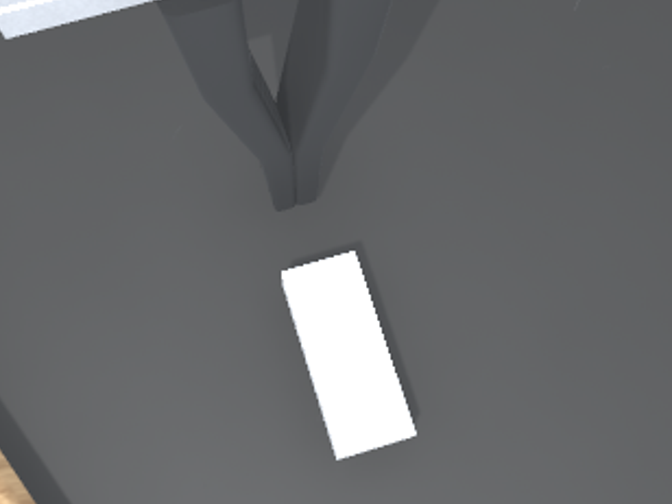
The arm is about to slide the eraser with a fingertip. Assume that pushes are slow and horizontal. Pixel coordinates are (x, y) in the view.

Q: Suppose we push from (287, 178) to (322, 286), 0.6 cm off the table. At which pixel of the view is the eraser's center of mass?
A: (345, 355)

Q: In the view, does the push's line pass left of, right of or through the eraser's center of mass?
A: Through it

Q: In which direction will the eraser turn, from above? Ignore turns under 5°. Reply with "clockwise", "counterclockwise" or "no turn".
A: no turn
